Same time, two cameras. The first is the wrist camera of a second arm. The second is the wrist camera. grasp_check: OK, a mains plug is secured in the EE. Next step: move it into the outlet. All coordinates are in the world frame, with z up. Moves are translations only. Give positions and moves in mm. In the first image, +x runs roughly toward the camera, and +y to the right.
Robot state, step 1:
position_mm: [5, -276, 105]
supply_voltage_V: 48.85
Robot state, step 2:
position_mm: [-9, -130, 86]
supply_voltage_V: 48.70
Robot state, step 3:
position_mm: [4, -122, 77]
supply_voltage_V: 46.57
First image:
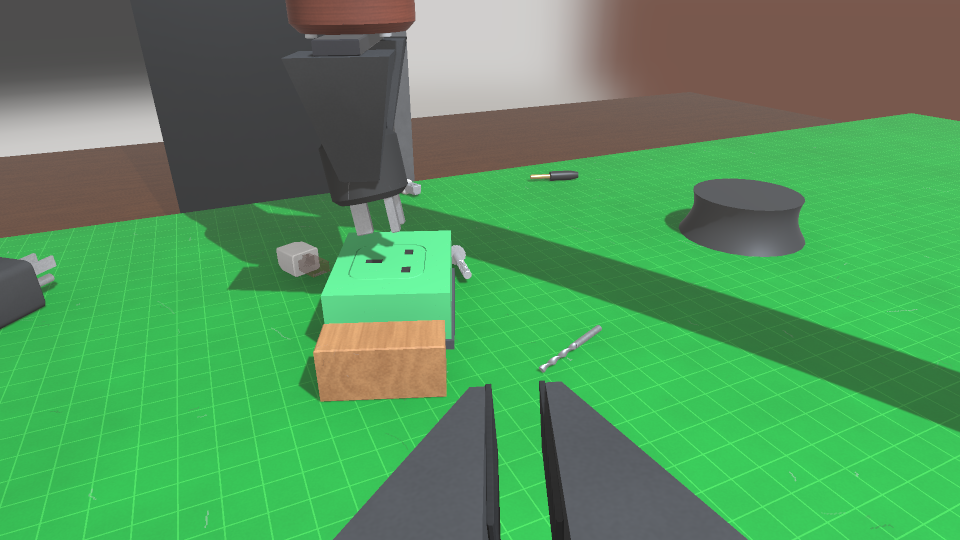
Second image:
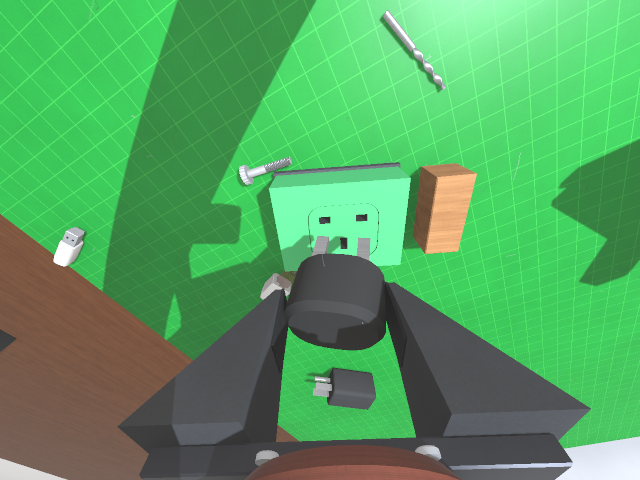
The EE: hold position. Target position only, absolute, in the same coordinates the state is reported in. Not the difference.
[4, -122, 77]
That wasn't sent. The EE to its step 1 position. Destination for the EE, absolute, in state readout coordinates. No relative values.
[5, -276, 105]
